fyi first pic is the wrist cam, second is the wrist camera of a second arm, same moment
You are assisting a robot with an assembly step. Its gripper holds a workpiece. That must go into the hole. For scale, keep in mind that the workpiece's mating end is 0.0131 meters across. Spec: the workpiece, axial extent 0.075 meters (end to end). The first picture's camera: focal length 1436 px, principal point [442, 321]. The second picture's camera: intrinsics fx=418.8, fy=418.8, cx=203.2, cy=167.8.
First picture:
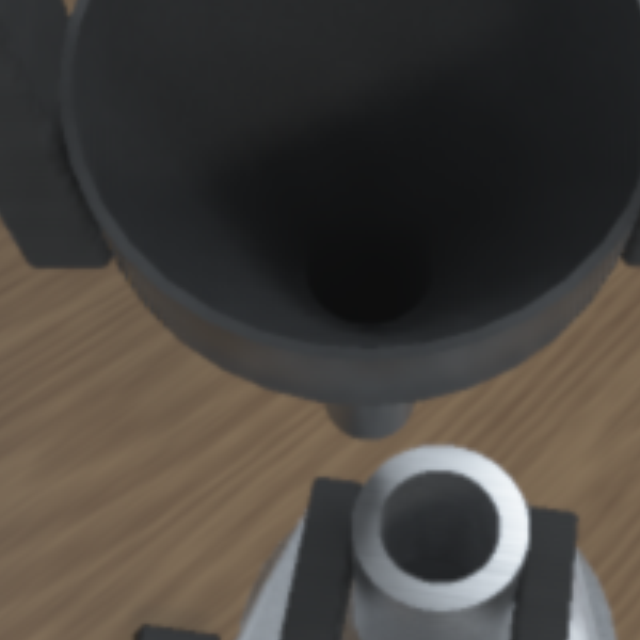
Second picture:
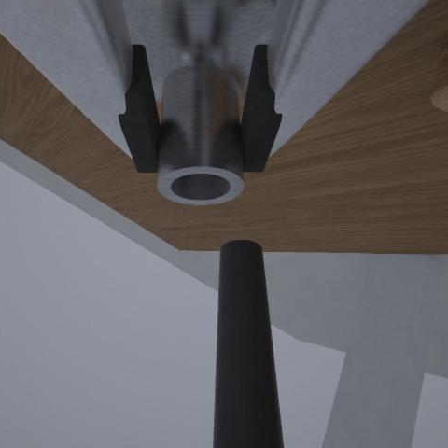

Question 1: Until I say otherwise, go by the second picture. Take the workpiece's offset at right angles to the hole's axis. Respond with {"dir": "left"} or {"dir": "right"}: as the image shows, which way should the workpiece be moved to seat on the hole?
{"dir": "left"}

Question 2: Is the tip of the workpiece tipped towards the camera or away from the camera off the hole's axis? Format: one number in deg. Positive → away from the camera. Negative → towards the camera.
11

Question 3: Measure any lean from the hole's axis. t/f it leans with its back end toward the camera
true

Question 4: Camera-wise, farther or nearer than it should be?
Farther
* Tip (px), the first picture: [369, 396]
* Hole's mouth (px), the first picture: [440, 525]
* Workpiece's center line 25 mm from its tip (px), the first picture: [369, 324]
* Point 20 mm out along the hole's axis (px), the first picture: [447, 453]
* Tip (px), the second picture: [241, 250]
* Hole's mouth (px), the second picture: [200, 187]
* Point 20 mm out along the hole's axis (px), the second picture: [201, 269]
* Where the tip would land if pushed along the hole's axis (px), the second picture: [238, 203]
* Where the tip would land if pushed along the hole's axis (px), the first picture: [369, 444]

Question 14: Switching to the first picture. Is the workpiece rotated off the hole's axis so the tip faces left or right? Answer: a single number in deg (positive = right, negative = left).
-1

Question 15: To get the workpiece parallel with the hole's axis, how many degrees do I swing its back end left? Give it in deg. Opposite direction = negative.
1
